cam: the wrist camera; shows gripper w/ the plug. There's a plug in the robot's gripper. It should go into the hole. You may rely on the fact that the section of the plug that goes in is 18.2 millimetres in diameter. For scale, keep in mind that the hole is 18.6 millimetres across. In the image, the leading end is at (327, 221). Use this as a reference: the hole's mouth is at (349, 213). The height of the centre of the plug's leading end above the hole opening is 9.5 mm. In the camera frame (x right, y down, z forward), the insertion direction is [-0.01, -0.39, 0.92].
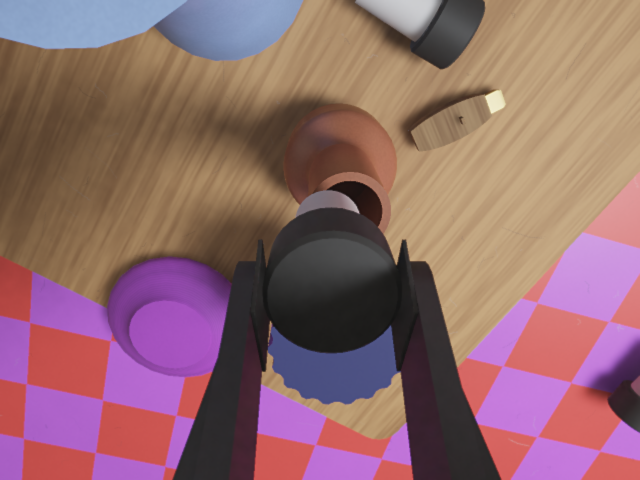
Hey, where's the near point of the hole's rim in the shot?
(345, 181)
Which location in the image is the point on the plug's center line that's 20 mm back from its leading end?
(329, 253)
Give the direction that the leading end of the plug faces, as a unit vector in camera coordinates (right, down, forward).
[-0.01, -0.39, 0.92]
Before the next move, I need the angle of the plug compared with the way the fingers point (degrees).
26
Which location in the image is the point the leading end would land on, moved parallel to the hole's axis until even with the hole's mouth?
(326, 209)
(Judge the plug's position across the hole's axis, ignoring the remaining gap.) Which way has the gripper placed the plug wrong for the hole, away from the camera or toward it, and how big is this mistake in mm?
Toward the camera, 1.9 mm.
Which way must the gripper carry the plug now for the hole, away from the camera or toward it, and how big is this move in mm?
Away from the camera, 1.9 mm.
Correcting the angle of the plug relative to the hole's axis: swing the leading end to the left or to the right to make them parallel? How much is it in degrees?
0°
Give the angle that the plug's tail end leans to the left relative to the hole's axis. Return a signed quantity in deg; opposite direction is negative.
0
